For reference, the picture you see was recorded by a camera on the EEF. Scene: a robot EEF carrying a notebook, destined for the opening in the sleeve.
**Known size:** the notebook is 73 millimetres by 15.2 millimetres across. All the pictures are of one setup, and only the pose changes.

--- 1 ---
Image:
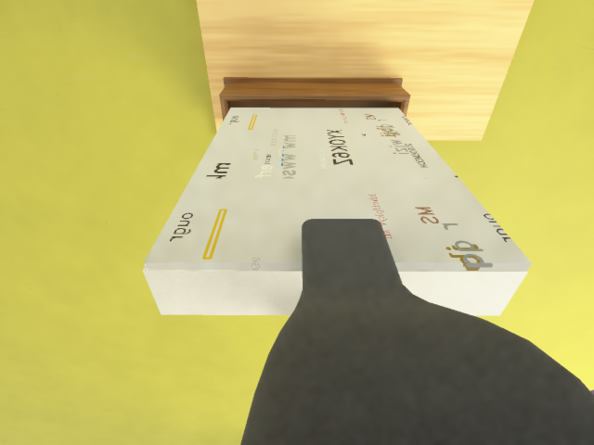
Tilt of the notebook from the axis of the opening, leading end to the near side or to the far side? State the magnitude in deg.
0°
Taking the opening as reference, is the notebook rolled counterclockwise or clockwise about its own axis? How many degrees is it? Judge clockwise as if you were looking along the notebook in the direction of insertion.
0°

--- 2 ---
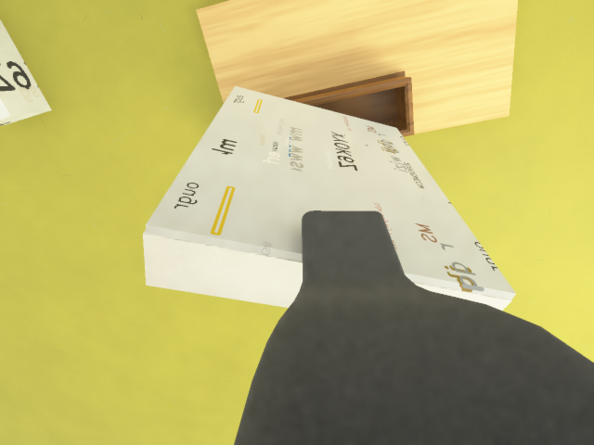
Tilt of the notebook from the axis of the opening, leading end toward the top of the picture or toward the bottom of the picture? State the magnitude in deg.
up, 11°
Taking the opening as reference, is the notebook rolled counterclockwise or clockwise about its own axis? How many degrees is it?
clockwise, 27°

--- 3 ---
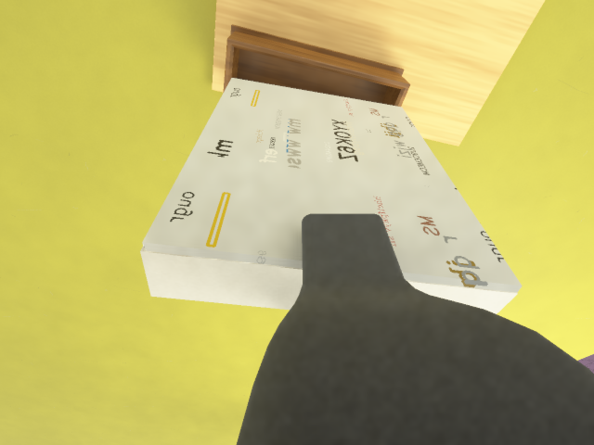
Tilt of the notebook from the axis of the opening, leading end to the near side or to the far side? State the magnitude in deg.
near side, 2°
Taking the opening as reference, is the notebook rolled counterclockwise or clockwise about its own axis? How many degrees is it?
counterclockwise, 3°

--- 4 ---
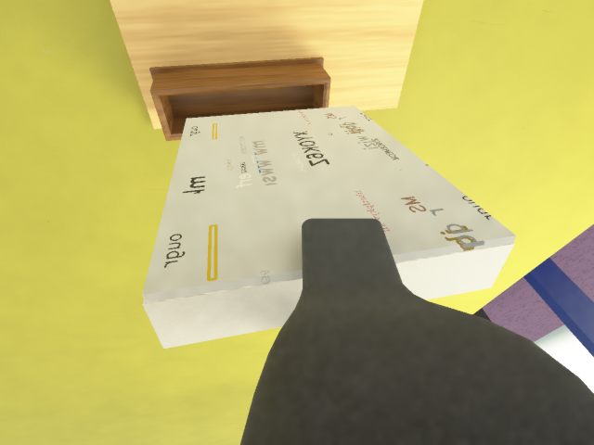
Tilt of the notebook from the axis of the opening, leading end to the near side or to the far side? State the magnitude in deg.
far side, 9°
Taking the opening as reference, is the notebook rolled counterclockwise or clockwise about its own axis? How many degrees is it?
0°

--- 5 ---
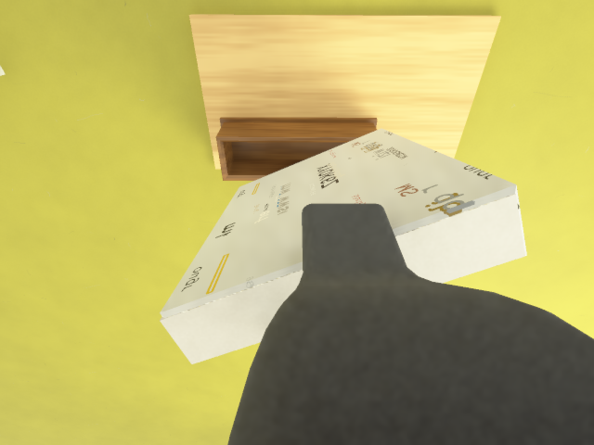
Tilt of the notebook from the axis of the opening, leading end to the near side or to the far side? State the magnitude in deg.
far side, 14°
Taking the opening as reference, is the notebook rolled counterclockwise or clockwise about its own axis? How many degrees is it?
counterclockwise, 23°

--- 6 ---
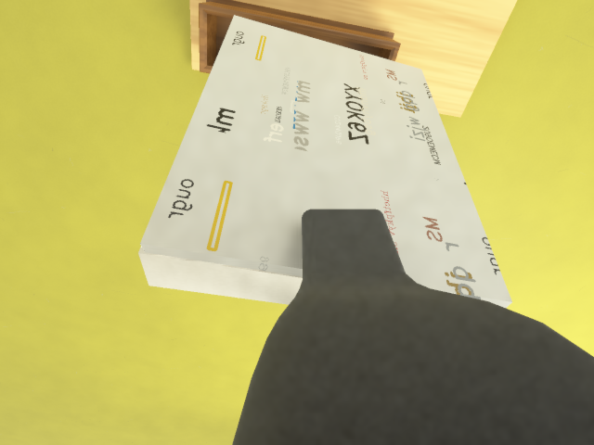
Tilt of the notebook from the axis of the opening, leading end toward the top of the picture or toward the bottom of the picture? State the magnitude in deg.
up, 16°
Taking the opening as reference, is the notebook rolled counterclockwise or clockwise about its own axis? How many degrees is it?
clockwise, 5°
